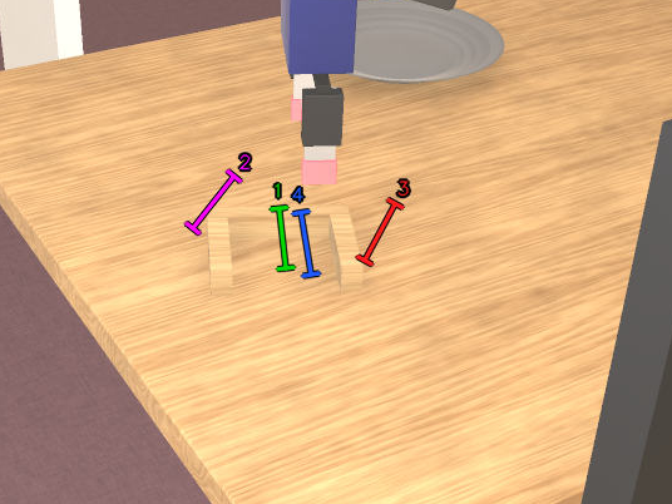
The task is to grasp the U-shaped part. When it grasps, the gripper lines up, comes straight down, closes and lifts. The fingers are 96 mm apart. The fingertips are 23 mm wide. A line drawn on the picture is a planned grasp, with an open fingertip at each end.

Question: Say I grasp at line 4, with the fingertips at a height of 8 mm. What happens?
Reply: It's held firmly, and lifts cleanly.
